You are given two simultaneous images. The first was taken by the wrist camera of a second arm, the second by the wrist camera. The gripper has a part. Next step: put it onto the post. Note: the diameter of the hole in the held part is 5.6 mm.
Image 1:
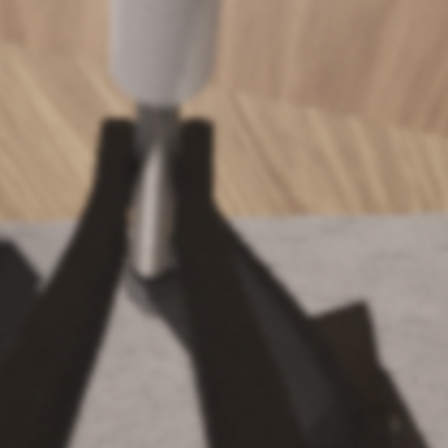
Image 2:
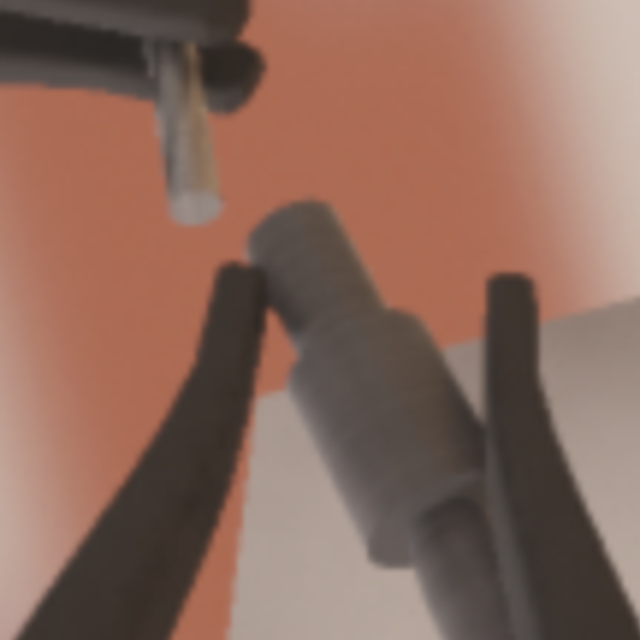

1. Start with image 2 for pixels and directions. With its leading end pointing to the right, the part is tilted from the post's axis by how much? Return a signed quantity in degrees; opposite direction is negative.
-14
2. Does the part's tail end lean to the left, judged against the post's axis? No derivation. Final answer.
No
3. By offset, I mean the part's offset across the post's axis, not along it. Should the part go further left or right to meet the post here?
left
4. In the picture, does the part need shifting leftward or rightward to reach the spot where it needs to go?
It needs shifting leftward.
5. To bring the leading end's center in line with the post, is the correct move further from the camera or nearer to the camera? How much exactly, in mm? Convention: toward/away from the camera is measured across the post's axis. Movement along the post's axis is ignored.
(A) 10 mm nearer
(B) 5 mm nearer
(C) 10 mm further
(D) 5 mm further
D
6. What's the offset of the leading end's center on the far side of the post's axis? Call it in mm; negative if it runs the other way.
-5
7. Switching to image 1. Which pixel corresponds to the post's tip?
(150, 258)
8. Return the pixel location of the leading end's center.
(178, 231)
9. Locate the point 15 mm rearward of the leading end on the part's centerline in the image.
(172, 252)
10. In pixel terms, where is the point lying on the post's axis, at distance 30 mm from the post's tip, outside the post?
(145, 341)
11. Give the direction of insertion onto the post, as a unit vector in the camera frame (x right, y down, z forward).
[0.08, -0.49, -0.87]
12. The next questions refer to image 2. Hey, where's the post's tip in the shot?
(195, 208)
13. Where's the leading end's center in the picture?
(290, 232)
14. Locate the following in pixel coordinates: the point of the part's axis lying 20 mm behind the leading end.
(373, 390)
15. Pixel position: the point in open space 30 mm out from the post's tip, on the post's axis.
(234, 457)
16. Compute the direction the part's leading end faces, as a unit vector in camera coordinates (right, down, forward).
[-0.43, -0.75, 0.50]
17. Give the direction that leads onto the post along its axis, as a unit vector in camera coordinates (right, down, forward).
[-0.20, -0.81, 0.56]
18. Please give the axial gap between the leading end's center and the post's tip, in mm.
9
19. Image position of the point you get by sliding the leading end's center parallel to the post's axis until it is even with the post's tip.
(277, 164)
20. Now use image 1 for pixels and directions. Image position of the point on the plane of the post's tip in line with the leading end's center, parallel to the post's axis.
(181, 203)
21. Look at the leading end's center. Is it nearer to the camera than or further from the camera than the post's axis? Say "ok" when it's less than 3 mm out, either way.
Further
